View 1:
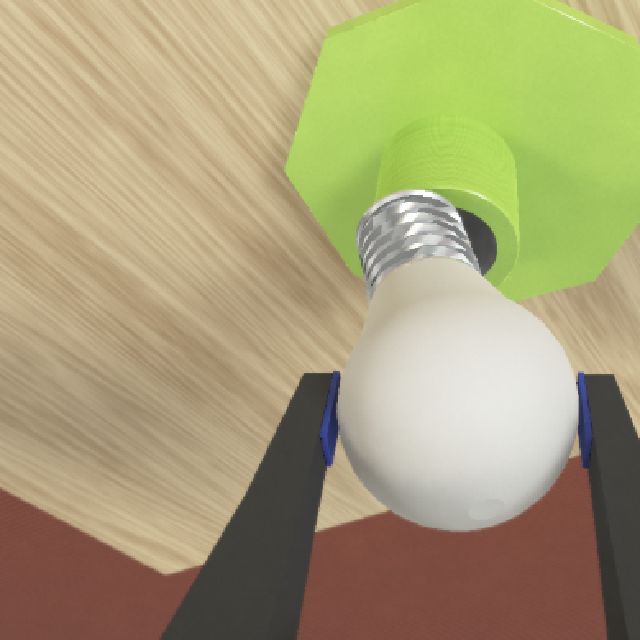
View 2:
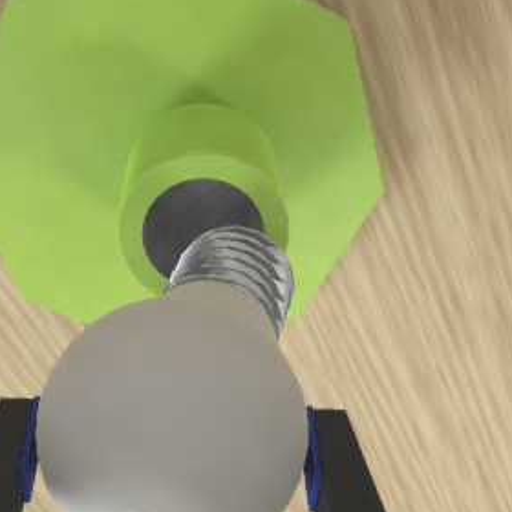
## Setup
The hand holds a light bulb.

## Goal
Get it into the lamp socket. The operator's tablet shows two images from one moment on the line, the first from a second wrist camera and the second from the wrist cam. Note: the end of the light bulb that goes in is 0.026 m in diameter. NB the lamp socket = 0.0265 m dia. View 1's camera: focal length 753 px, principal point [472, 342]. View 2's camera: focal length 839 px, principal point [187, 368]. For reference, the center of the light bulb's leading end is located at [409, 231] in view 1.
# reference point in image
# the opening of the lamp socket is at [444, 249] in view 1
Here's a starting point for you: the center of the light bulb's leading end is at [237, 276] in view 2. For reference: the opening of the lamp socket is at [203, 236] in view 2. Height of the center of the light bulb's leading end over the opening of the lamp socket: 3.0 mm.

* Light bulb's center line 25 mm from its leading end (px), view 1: [428, 302]
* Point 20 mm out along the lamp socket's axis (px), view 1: [440, 306]
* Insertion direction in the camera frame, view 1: [0.01, -0.74, 0.67]
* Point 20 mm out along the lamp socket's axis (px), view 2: [203, 281]
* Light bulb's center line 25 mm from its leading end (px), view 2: [212, 337]
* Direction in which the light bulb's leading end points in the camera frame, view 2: [0.25, -0.56, 0.79]
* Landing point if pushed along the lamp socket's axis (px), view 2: [237, 270]
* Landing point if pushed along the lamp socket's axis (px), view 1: [409, 223]
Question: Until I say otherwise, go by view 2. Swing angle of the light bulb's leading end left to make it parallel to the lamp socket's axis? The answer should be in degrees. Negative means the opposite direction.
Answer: 14
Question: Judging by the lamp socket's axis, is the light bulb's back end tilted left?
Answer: Yes
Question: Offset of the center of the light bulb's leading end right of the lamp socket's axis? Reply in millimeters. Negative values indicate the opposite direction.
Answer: 7.0
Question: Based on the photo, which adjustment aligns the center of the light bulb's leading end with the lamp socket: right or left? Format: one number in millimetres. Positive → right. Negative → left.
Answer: -7.0
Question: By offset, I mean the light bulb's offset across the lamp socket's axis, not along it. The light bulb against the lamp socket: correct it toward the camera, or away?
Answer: toward the camera
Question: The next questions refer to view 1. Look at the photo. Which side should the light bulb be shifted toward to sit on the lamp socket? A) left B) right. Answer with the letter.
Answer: B
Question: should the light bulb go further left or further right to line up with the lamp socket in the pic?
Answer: further right
